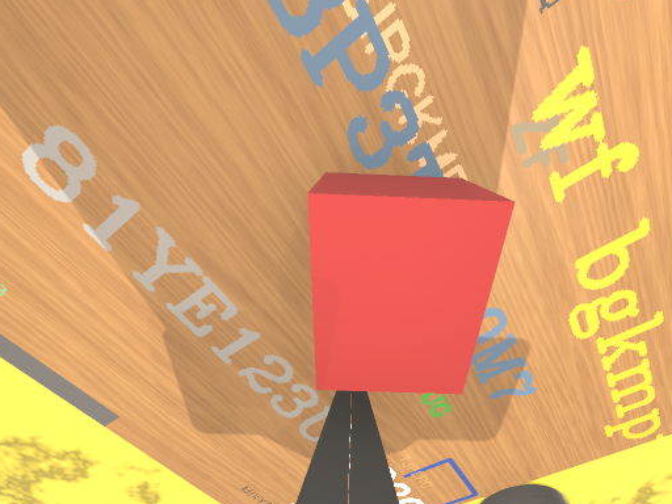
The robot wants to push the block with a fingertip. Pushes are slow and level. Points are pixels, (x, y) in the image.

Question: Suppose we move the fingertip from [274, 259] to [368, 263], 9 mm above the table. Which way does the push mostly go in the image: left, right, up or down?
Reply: right

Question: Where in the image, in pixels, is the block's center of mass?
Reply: [391, 279]

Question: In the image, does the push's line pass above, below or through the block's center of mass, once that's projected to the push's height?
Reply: Through it

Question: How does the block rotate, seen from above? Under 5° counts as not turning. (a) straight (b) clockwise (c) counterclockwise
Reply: a
